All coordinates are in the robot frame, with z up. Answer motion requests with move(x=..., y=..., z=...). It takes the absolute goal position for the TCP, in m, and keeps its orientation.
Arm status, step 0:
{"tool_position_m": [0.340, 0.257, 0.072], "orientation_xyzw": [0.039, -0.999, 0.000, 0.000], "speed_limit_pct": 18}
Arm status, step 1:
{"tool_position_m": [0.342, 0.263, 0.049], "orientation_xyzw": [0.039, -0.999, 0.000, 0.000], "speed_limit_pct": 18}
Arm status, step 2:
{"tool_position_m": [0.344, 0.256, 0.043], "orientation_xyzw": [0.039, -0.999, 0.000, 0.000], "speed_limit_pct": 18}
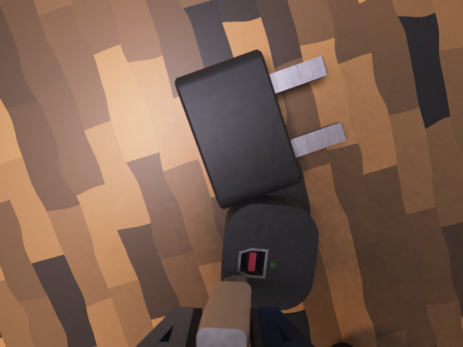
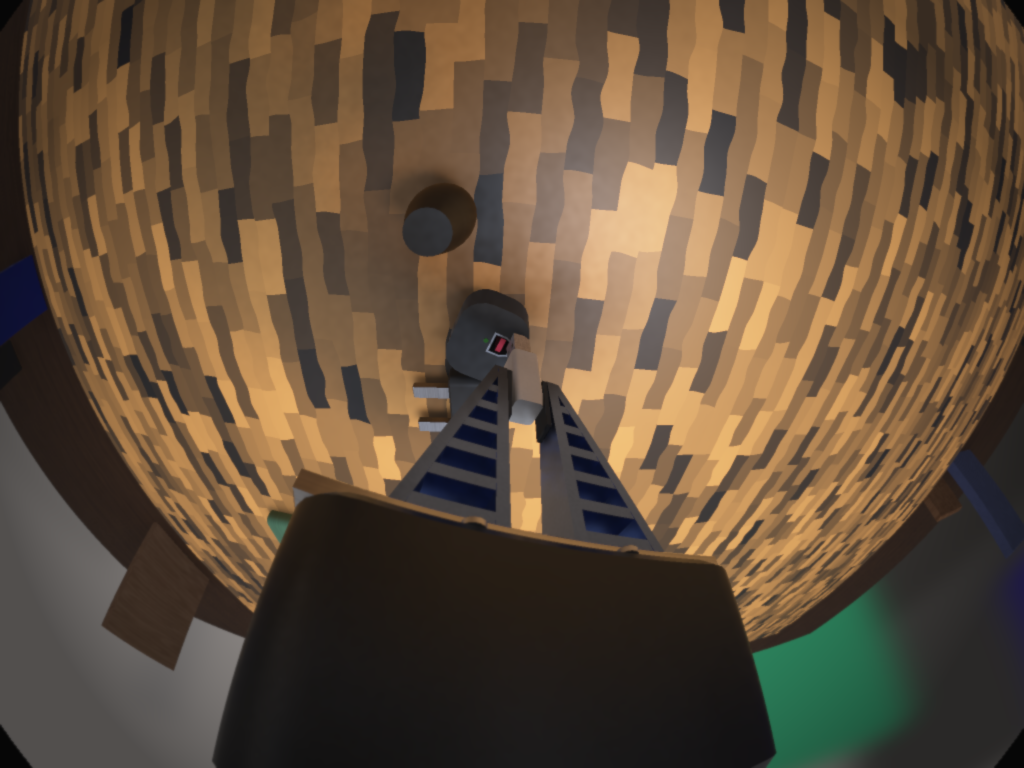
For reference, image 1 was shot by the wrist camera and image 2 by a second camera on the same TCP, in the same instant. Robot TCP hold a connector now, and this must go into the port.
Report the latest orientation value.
[0.039, -0.999, 0.000, 0.000]
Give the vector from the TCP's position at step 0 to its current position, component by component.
[0.004, -0.001, -0.029]
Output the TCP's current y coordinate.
0.256 m
